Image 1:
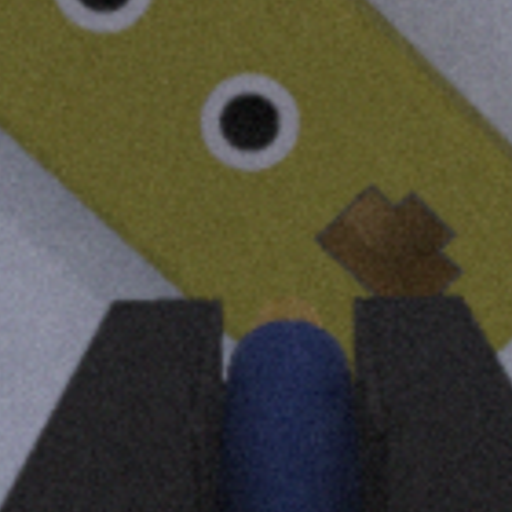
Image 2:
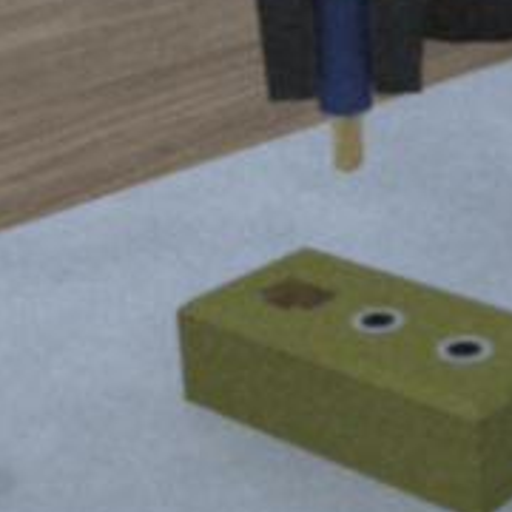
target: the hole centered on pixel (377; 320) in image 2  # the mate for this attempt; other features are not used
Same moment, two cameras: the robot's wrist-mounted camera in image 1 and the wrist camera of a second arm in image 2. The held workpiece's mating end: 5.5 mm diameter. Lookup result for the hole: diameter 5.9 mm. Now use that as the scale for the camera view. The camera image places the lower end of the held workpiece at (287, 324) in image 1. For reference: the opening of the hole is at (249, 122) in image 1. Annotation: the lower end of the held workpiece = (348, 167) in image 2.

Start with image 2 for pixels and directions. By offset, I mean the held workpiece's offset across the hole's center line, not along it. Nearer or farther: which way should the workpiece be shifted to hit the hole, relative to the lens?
Nearer
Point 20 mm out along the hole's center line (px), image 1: (245, 179)
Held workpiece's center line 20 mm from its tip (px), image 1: (289, 428)
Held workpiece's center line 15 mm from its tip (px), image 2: (344, 85)
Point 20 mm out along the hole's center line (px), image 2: (372, 212)
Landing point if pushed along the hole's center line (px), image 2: (355, 294)
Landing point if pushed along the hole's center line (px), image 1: (286, 234)
